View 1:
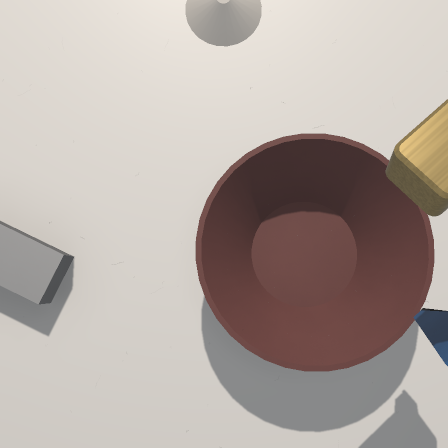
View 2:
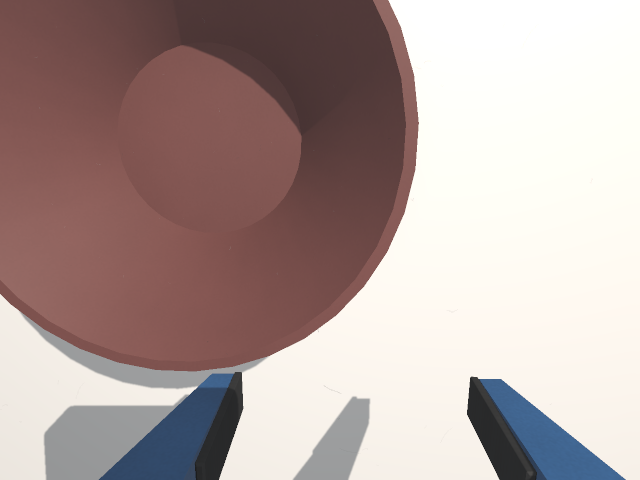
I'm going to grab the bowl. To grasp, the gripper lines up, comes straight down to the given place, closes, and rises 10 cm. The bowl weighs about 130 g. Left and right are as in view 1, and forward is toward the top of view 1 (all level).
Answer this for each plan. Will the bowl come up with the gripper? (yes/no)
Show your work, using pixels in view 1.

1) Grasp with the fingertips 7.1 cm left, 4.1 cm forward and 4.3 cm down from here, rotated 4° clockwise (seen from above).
Open fingertips: [293, 245] and [371, 187]
Their height above the table: 1.8 cm
Way in: a finger hits the bowl at [396, 176].
Answer: no
